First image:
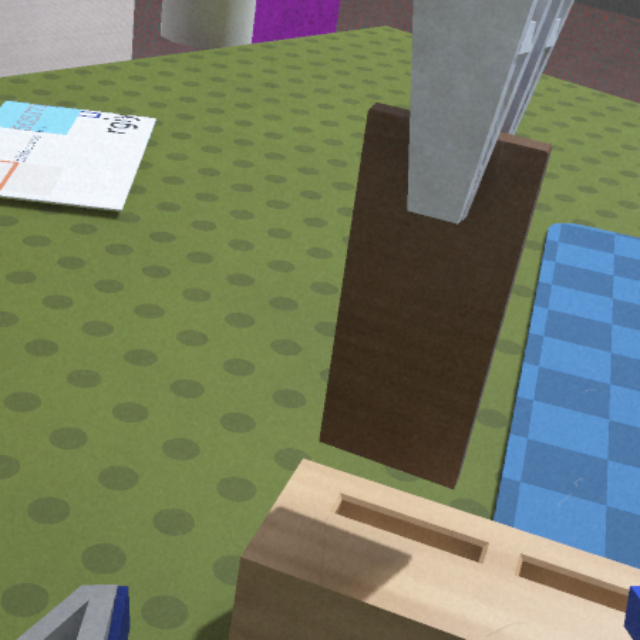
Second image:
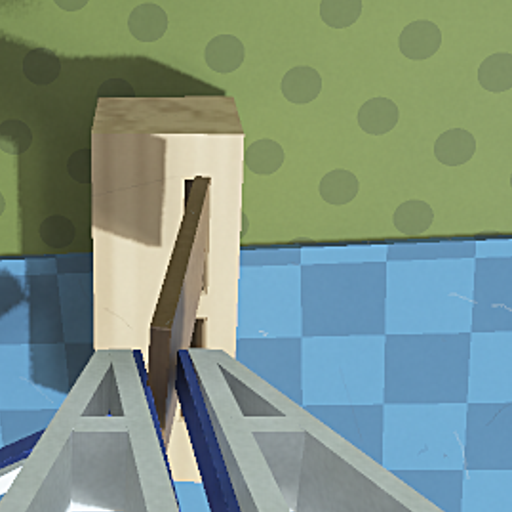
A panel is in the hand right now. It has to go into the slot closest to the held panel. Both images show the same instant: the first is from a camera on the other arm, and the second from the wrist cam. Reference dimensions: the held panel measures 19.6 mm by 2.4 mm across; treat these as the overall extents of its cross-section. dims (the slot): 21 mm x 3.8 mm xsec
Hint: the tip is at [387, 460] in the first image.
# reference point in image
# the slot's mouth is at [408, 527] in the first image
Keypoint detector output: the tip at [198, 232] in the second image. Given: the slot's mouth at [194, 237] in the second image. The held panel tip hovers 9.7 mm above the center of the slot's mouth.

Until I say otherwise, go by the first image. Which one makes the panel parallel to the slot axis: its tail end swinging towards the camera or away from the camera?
away
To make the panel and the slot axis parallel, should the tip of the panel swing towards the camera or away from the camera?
towards
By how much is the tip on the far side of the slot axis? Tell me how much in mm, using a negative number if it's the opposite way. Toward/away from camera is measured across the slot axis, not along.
+0.8
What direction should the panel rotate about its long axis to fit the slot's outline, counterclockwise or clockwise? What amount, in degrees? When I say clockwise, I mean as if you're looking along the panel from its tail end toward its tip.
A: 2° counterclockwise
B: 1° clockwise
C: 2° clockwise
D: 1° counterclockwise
A
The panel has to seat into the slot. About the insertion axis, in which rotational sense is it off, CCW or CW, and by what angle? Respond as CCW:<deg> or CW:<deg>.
CW:2
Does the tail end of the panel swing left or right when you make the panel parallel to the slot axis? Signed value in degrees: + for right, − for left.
+1
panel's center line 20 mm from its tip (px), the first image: [412, 346]
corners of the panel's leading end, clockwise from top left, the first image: [325, 432], [458, 479], [453, 490], [318, 442]
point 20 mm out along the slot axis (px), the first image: [439, 410]
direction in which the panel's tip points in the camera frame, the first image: [-0.05, 0.76, 0.65]
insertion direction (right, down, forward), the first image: [-0.10, 0.83, 0.54]
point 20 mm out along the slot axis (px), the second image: [199, 290]
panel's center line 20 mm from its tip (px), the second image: [184, 288]
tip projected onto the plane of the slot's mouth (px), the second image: [196, 210]
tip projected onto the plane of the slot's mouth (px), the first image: [374, 514]
